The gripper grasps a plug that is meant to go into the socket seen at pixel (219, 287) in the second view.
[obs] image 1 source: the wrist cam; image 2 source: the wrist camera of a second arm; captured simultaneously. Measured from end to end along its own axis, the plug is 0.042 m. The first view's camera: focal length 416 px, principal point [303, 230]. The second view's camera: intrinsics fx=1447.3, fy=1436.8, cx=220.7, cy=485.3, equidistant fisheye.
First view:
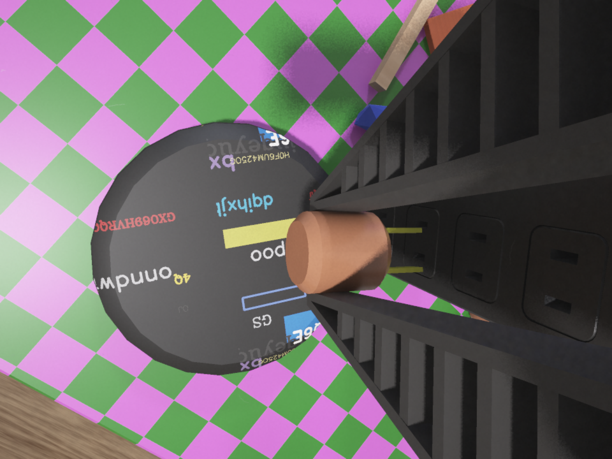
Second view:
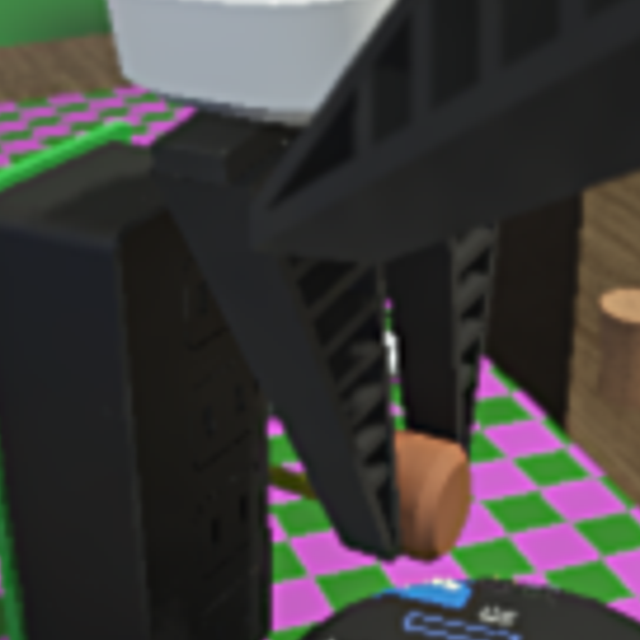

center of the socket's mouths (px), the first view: [560, 280]
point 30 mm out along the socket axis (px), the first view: [465, 286]
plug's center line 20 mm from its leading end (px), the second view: [363, 481]
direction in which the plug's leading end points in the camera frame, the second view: [-0.83, -0.26, 0.50]
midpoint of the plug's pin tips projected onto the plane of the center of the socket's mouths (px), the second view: [223, 441]
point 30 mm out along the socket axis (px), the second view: [338, 315]
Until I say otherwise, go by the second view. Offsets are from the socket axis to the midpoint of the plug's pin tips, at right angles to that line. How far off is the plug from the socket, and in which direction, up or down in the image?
33.5 mm down
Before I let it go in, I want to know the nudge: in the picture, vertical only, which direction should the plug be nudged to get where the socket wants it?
Up
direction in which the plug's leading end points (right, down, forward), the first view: [0.94, 0.00, 0.33]
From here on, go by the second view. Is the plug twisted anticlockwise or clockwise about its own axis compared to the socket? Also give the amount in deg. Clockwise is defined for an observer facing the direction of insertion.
10° anticlockwise
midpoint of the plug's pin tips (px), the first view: [417, 249]
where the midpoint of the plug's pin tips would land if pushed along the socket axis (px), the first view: [459, 248]
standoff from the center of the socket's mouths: 17.0 mm
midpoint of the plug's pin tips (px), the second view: [285, 459]
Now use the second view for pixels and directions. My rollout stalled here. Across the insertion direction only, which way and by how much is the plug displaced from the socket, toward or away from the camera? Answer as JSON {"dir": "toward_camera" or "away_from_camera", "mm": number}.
{"dir": "away_from_camera", "mm": 18.9}
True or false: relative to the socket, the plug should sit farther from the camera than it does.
False
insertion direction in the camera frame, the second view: [-0.83, -0.26, 0.49]
